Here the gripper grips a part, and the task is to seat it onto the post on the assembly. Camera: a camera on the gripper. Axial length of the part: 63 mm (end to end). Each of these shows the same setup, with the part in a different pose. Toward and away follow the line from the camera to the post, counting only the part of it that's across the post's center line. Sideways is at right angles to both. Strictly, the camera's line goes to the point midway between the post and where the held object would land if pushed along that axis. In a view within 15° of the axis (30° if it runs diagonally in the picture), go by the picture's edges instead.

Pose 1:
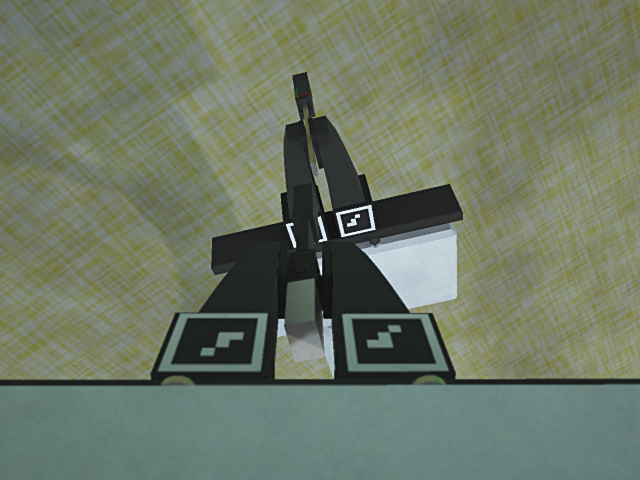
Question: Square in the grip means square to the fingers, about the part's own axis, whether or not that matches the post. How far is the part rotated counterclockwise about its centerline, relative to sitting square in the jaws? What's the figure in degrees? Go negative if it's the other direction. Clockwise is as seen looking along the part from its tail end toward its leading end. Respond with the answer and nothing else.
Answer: 12

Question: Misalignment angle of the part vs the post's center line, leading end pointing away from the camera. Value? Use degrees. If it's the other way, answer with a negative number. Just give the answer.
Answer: 1

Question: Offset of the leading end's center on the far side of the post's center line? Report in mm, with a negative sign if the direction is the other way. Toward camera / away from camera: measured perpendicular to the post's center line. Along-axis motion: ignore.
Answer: -1.8
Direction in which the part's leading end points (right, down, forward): [-0.02, -0.54, 0.84]

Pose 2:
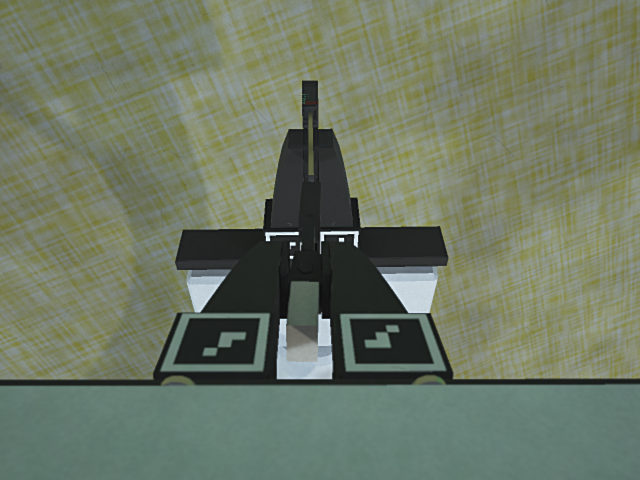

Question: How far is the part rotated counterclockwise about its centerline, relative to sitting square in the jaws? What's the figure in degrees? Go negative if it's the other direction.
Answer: 0

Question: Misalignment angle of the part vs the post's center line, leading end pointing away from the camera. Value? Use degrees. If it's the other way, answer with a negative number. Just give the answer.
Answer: -1

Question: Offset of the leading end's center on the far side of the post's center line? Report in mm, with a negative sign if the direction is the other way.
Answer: 0.0
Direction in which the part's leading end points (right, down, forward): [0.01, -0.56, 0.83]

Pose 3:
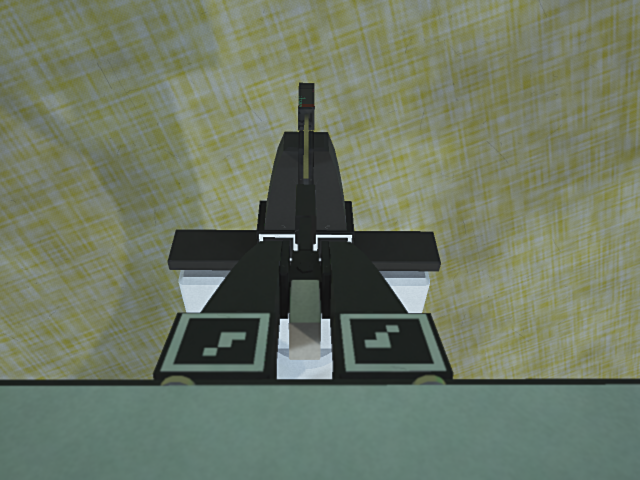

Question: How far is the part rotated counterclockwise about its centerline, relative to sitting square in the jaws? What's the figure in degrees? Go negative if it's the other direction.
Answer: 0

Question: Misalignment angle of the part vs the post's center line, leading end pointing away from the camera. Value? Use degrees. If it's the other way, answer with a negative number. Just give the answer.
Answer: 0

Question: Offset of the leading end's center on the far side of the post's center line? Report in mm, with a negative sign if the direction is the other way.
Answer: 0.0
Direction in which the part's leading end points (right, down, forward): [-0.02, -0.54, 0.84]

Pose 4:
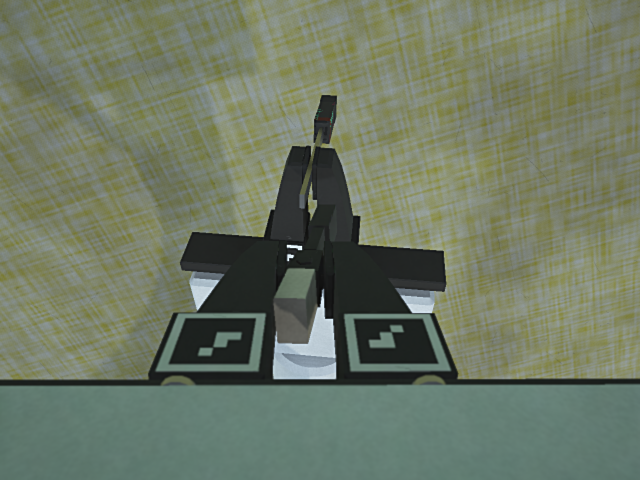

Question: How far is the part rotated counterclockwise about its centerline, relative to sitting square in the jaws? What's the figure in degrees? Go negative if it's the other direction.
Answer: 4

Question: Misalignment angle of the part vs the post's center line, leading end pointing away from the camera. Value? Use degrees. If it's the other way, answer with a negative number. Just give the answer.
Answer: 11
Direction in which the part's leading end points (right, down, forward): [0.12, -0.36, 0.92]

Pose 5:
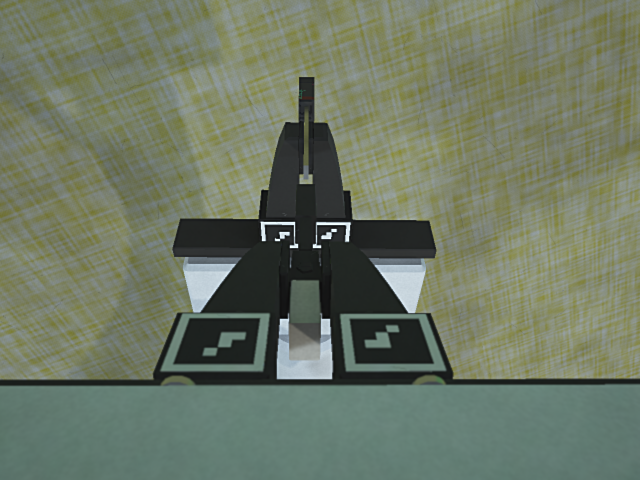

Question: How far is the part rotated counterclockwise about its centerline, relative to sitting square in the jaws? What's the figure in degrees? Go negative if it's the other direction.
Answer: 0

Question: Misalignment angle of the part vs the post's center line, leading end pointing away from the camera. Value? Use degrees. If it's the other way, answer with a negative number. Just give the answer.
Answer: 0

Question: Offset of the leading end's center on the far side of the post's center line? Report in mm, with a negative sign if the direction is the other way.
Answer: 0.1
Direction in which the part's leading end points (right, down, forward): [-0.02, -0.54, 0.84]

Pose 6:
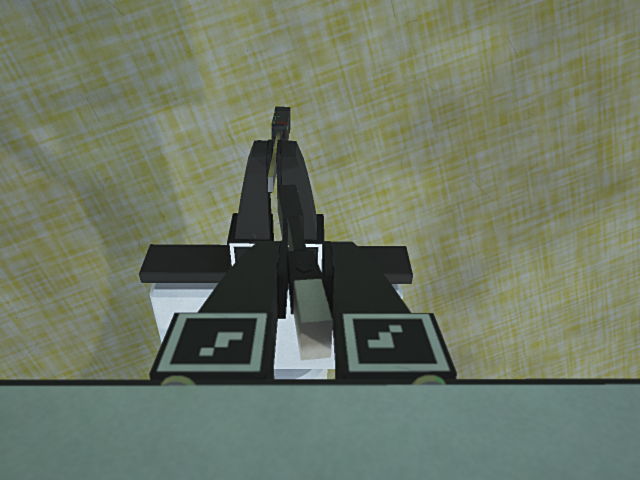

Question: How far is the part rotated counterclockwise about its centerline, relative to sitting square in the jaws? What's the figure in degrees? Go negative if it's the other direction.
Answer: 0

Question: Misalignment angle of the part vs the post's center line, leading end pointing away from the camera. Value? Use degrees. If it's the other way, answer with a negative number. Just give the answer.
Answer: -5
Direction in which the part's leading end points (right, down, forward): [-0.15, -0.53, 0.83]

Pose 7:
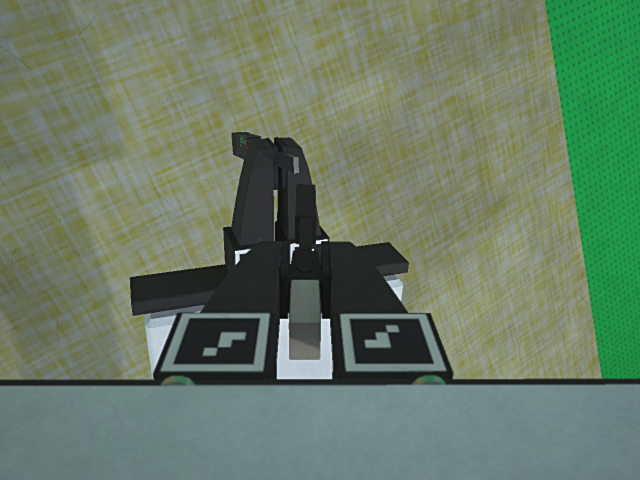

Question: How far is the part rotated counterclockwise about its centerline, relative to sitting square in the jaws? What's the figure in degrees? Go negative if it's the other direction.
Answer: 0

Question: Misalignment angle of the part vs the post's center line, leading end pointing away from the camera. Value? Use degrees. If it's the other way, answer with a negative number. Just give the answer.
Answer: 8

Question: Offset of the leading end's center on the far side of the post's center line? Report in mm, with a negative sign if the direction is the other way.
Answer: 3.2
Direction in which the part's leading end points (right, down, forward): [-0.02, -0.54, 0.84]

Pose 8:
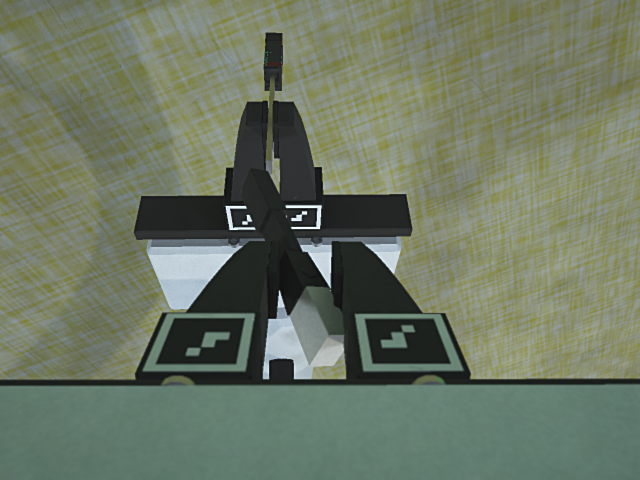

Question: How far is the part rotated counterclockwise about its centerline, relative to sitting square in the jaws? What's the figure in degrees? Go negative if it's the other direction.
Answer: -25
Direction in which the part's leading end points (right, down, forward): [-0.35, -0.65, 0.68]
